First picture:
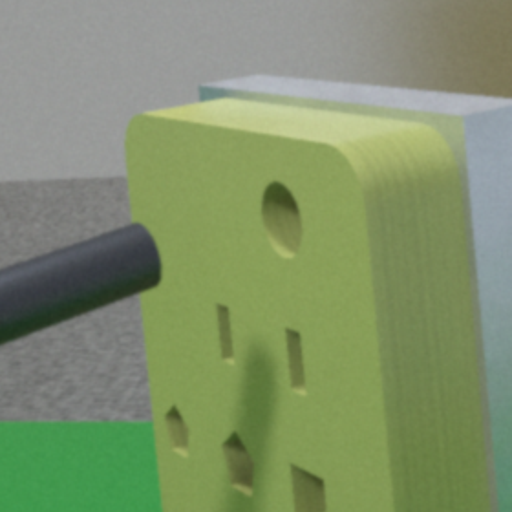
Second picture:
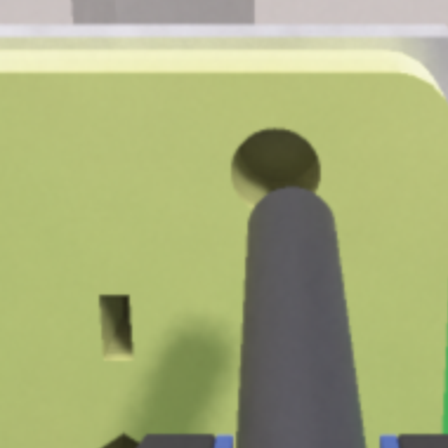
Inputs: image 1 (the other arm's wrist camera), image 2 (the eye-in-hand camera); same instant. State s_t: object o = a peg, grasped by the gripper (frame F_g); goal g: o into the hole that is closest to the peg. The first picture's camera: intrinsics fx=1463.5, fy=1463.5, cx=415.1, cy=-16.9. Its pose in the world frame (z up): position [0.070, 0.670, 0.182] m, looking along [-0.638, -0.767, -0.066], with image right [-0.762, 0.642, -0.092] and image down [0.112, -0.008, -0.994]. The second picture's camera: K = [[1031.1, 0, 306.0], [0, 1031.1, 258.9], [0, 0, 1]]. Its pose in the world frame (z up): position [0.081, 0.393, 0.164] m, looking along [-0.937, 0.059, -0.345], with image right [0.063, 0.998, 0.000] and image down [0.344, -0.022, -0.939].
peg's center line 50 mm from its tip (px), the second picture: (298, 405)
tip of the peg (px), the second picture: (291, 228)

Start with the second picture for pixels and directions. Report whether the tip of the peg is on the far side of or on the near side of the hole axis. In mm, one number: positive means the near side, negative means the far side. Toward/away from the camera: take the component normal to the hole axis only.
0.7
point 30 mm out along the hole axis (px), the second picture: (270, 221)

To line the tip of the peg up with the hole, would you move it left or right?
left

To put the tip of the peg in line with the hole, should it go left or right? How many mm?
left, 3.5 mm
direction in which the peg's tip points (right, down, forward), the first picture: [0.77, -0.21, 0.60]
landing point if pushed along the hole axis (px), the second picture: (294, 170)
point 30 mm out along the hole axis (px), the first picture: (160, 249)

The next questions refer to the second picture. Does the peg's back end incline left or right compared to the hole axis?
right

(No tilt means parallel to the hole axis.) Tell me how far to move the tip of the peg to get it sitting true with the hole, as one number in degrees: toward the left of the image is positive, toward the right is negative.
-2°
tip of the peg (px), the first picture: (144, 255)
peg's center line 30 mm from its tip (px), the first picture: (9, 303)
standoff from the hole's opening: 35.3 mm
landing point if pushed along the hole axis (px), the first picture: (289, 219)
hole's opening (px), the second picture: (275, 172)
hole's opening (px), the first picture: (281, 219)

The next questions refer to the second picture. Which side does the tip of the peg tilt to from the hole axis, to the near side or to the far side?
near side

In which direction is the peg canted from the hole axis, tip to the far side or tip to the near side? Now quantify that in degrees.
near side, 5 degrees
